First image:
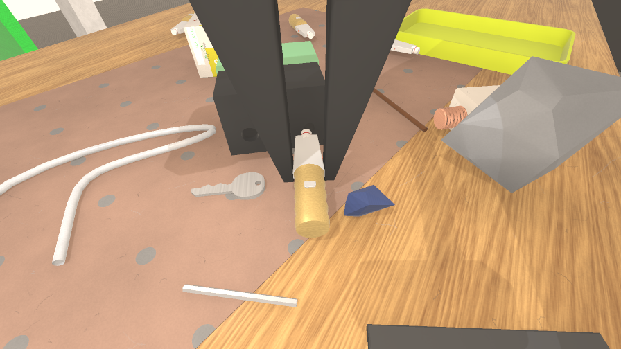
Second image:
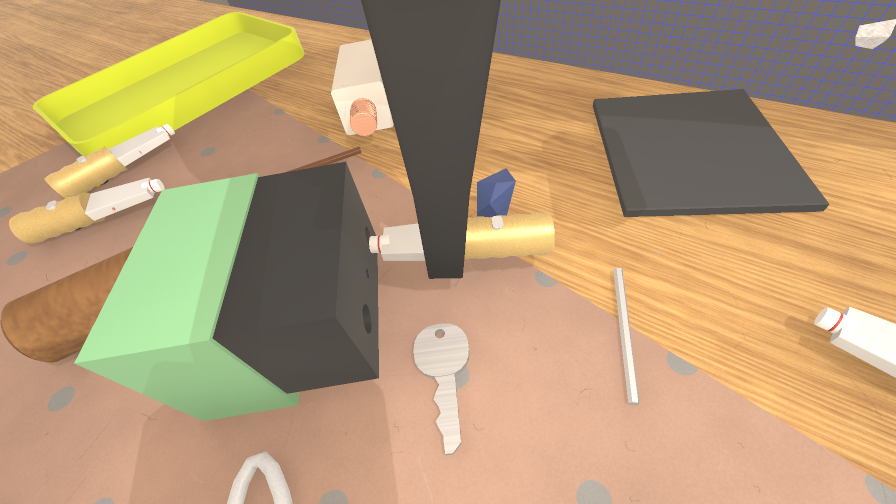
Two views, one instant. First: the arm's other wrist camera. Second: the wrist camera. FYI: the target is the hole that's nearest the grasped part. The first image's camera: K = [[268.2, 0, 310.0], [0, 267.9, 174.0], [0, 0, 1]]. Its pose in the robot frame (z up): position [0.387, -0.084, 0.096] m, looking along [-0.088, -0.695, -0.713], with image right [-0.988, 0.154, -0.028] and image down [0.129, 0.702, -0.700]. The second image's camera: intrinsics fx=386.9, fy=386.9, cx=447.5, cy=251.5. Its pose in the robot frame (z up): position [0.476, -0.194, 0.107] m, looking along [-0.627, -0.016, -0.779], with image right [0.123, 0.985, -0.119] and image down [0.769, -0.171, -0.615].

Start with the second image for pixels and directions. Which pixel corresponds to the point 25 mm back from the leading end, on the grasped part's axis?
[431, 240]
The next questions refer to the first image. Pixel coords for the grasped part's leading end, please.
[306, 132]
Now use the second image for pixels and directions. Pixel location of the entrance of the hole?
[367, 235]
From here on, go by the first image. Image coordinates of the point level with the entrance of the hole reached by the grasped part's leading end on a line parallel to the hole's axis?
[306, 132]
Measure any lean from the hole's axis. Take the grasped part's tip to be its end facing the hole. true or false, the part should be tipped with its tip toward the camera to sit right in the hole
false
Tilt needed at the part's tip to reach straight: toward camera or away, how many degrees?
Away, 2°
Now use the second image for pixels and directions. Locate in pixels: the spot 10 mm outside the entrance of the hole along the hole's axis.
[391, 231]
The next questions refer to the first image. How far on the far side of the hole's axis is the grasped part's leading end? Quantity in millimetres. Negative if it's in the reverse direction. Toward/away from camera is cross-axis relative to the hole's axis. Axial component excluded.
+3
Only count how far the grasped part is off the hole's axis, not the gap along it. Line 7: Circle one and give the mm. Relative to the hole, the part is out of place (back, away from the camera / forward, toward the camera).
Back, away from the camera, 3 mm
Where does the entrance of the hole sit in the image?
[309, 128]
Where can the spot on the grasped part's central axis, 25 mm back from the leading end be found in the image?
[307, 159]
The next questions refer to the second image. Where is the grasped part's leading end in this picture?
[371, 244]
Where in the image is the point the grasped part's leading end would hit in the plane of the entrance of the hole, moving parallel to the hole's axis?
[370, 244]
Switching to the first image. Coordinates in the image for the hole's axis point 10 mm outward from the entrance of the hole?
[311, 137]
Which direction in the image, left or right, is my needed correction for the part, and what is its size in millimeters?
Right, 3 mm
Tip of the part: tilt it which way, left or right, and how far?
6° to the left
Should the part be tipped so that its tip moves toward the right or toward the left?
Its tip should move toward the left.
